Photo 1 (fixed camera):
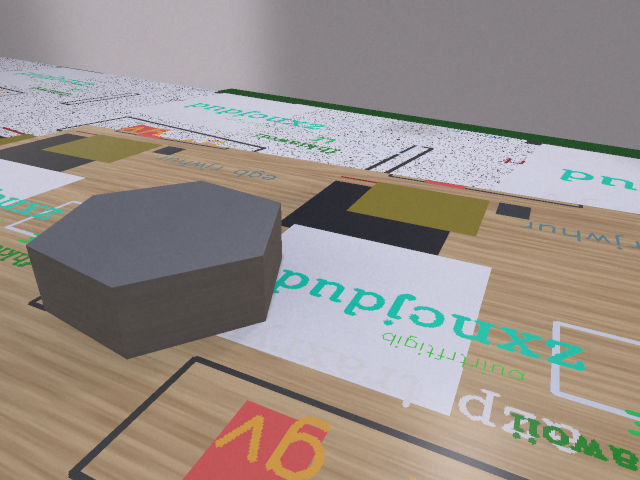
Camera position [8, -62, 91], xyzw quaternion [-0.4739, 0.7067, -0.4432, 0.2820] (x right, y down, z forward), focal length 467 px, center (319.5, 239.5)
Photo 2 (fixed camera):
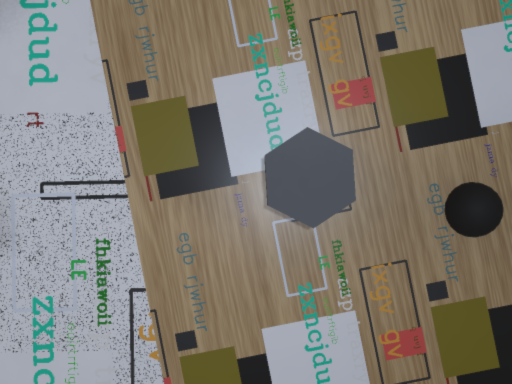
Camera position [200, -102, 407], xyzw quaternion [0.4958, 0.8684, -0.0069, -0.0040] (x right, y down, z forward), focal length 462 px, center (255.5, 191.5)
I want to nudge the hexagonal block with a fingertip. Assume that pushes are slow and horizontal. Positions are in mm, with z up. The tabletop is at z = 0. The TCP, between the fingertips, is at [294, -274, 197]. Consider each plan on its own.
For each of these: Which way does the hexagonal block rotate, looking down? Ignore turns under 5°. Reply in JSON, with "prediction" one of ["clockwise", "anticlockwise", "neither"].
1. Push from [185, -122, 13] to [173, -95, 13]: {"prediction": "neither"}
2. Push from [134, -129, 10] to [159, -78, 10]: {"prediction": "neither"}
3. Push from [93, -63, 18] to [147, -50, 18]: {"prediction": "clockwise"}
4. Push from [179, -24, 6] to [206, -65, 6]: {"prediction": "clockwise"}
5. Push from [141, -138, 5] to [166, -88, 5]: {"prediction": "anticlockwise"}
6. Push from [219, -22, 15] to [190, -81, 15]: {"prediction": "clockwise"}
